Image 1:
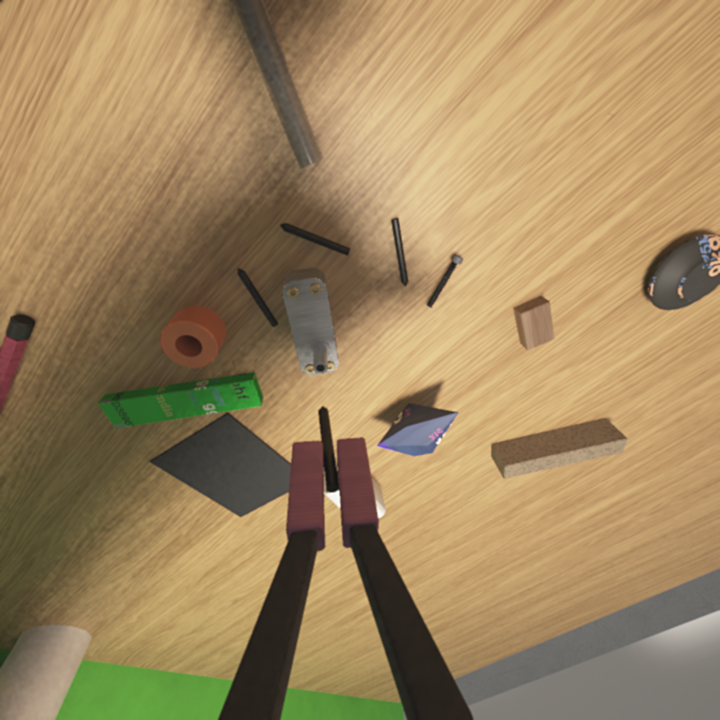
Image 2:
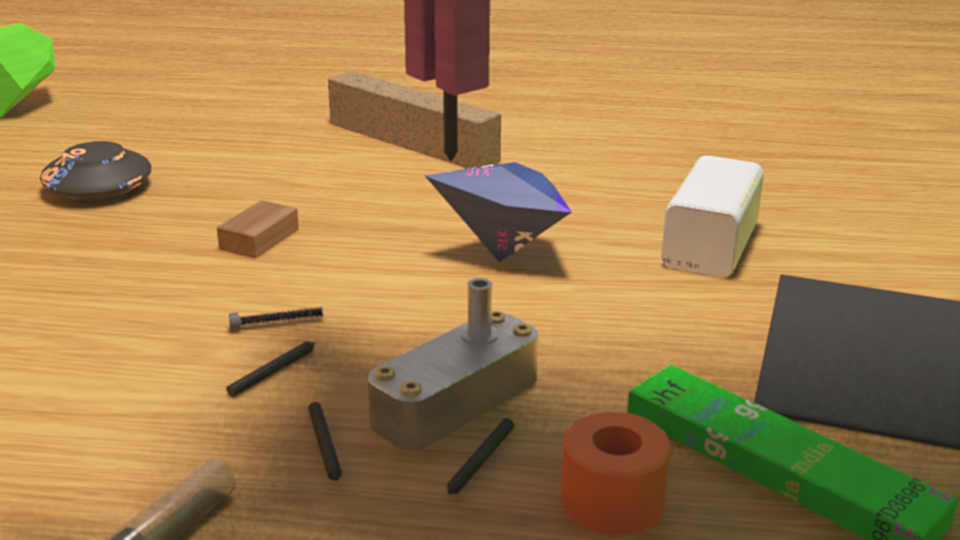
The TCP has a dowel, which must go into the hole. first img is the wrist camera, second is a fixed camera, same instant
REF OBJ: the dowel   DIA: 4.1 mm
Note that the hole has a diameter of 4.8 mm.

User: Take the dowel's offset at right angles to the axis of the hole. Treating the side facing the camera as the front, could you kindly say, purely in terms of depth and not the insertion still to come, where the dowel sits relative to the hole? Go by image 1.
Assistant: In front of it

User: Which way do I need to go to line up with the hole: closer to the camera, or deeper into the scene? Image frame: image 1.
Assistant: Deeper into the scene.

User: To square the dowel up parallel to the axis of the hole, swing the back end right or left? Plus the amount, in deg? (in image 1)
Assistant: left, 3.8°

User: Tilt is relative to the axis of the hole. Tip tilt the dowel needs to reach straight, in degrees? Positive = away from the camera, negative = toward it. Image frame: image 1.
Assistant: +2.4°

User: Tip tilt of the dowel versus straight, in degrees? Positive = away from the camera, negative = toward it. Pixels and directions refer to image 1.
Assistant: -2.4°
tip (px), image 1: (322, 406)
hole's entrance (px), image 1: (320, 368)
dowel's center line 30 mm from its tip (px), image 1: (330, 471)
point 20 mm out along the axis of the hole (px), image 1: (321, 392)
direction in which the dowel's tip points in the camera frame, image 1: [-0.18, -0.57, 0.80]
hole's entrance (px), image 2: (479, 283)
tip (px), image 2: (451, 160)
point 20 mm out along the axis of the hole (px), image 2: (480, 223)
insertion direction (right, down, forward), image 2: [-0.01, 0.89, 0.46]
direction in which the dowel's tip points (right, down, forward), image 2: [0.00, 0.92, 0.39]
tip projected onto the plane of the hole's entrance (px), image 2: (451, 292)
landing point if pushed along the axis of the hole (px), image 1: (321, 351)

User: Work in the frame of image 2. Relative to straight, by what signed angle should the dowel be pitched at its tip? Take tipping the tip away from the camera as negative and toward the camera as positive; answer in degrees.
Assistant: -4.5°
